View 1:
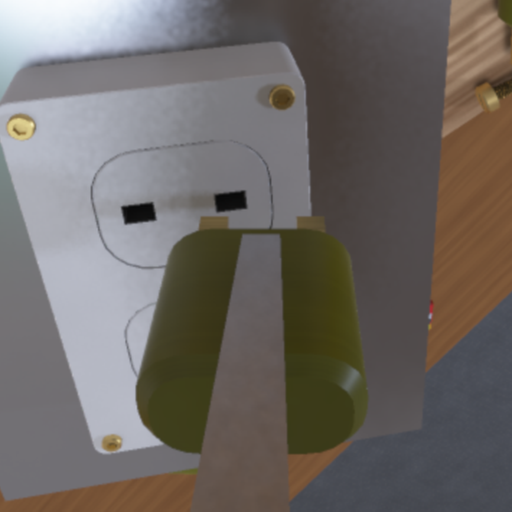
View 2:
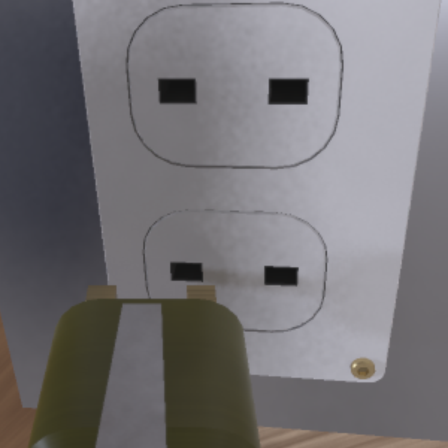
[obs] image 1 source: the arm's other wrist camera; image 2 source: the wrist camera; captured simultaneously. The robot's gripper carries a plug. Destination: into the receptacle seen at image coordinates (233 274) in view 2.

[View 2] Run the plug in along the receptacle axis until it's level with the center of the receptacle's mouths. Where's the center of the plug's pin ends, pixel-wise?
(158, 268)
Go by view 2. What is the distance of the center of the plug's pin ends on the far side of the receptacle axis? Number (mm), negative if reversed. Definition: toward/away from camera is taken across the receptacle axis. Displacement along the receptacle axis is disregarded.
2.9
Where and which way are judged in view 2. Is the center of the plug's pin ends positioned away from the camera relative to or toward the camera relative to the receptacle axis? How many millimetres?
Away, 2.9 mm
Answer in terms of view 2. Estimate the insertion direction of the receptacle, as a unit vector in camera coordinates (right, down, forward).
[0.15, -0.53, 0.84]
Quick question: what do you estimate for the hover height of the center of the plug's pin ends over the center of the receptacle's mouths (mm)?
9.3 mm
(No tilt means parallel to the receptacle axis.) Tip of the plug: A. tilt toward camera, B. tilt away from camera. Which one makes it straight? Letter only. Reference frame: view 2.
A
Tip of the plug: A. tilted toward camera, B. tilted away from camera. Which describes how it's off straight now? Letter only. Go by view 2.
B
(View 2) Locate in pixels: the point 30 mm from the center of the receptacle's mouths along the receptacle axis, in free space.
(221, 362)
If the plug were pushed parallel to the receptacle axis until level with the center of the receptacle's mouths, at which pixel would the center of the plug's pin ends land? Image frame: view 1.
(258, 200)
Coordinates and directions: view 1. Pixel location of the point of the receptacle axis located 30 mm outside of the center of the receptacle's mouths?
(188, 287)
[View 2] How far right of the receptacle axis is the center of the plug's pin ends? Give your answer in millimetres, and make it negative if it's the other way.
-17.4
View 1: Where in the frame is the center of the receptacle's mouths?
(185, 207)
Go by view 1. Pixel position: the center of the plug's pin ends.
(262, 221)
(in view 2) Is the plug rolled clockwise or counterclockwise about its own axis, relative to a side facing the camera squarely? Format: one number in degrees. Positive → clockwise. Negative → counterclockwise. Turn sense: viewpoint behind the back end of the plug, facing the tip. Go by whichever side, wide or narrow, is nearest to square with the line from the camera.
-3
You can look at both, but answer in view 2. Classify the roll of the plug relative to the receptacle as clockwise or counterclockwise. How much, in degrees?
Clockwise, 3 degrees
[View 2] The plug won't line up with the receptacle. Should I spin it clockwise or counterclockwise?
Spin it 3° counterclockwise.
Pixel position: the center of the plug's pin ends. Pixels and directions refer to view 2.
(151, 291)
